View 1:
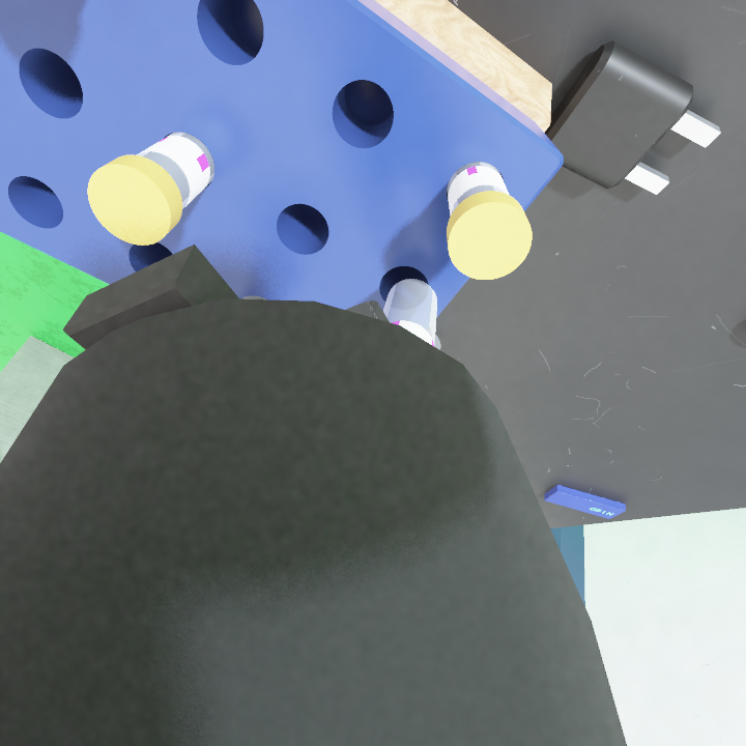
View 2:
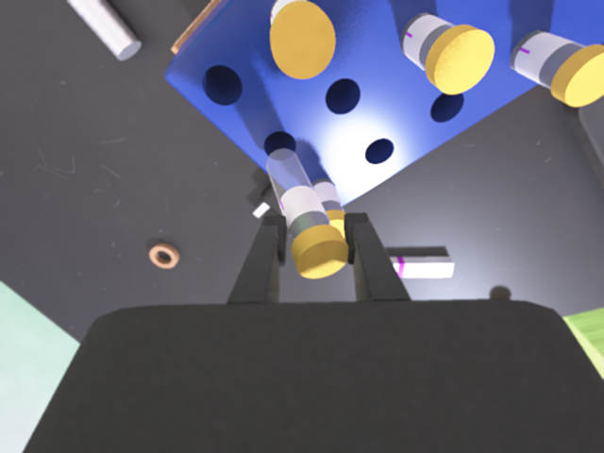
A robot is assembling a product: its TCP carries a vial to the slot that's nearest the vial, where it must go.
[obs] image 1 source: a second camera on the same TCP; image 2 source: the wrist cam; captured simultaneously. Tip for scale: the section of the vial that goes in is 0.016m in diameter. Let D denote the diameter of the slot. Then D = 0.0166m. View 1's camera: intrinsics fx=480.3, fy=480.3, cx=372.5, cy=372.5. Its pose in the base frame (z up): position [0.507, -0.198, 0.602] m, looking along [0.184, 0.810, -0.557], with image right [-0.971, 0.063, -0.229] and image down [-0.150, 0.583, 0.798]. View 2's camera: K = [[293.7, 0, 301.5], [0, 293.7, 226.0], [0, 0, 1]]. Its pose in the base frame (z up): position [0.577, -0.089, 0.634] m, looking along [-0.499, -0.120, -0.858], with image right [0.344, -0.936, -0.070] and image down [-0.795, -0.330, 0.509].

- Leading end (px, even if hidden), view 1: (412, 301)
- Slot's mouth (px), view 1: (404, 288)
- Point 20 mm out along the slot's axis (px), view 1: (402, 321)
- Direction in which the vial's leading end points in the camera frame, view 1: [0.14, -0.52, 0.84]
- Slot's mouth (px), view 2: (280, 146)
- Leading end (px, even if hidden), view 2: (281, 162)
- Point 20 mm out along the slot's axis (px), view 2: (283, 168)
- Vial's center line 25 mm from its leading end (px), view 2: (294, 192)
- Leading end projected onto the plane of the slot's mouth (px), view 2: (280, 151)
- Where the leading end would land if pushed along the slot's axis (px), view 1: (412, 286)

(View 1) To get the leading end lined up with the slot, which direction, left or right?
Left

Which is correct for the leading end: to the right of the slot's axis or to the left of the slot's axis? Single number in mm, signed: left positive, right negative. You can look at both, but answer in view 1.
-2.8

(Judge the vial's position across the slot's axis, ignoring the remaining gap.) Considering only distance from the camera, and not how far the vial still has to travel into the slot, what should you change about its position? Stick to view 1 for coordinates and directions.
Move it farther from the camera

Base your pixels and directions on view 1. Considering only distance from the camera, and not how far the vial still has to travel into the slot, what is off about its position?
It is too close to the camera

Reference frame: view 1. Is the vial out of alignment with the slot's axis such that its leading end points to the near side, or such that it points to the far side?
Far side

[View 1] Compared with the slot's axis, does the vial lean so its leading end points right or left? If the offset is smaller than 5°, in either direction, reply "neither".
neither

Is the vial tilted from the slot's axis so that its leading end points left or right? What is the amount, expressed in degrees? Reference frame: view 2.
9° left

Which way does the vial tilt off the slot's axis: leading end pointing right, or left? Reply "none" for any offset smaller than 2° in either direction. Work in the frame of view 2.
Left
